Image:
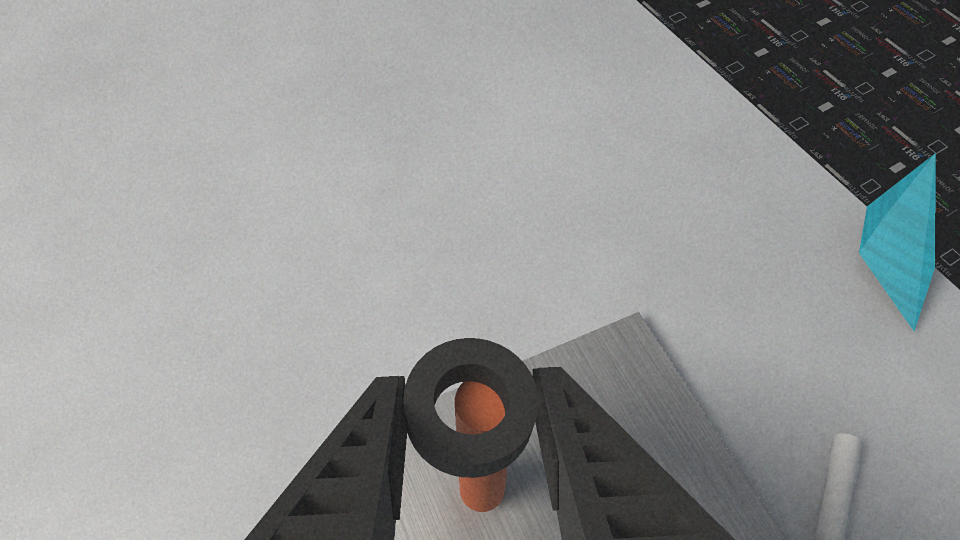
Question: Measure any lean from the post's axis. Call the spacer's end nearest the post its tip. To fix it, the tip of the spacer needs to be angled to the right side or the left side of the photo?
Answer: It needs to be angled to the right side.
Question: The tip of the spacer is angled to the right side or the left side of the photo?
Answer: It is angled to the left side.
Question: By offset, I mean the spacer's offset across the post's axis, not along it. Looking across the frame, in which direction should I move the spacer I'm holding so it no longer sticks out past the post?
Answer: To the right.
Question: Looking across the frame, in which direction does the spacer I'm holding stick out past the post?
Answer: To the left.
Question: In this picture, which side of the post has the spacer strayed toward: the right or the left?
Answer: It has strayed toward the left.
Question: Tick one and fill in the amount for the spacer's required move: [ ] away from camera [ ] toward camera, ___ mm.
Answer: Away from camera, 2.8 mm
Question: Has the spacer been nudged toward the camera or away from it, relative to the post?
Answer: Toward it
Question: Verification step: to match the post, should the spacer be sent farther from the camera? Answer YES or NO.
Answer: YES
